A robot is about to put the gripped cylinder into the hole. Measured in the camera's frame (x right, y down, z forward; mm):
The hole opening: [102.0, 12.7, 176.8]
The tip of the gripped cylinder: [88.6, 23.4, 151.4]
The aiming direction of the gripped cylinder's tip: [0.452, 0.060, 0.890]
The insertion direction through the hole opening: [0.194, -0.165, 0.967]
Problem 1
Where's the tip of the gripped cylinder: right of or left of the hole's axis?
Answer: Left

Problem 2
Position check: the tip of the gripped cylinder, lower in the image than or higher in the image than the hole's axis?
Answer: Lower

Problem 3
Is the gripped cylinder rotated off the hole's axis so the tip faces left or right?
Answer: Right

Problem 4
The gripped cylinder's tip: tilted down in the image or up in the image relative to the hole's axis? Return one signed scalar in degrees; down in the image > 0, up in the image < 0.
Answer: +12
